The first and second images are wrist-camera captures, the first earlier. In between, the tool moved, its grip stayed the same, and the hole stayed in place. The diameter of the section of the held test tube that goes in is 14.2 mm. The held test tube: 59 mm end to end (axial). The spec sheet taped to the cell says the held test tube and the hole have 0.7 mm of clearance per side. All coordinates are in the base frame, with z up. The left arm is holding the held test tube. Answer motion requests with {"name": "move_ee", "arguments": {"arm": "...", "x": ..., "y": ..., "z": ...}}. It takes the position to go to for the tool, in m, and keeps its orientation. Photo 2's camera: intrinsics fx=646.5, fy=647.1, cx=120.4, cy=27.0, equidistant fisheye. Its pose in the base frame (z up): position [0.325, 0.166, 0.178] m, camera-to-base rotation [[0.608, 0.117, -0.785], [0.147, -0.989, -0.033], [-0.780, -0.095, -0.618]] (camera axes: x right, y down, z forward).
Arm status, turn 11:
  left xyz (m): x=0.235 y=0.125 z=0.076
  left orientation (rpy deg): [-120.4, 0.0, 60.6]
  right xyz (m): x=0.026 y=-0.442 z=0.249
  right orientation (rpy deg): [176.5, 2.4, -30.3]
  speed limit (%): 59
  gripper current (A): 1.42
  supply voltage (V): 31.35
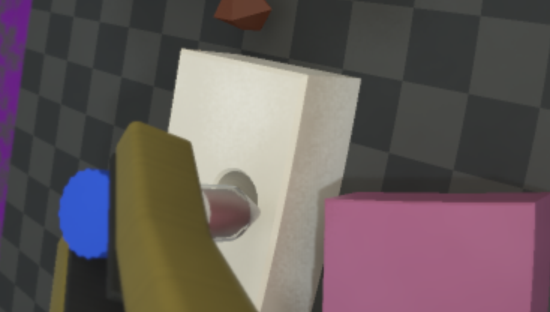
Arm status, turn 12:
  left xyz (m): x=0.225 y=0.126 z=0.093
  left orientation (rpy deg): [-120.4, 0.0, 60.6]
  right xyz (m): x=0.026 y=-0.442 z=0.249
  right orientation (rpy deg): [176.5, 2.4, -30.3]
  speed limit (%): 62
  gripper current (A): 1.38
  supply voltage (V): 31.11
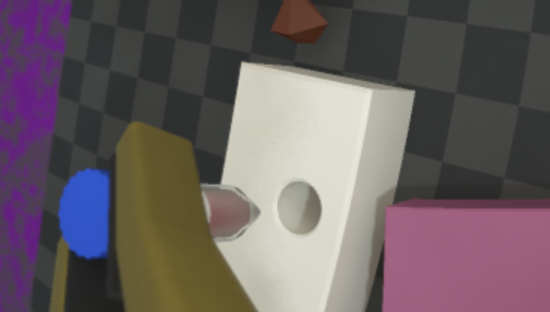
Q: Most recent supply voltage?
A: 31.11 V
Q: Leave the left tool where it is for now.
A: {"name": "move_ee", "arguments": {"arm": "left", "x": 0.225, "y": 0.126, "z": 0.093}}
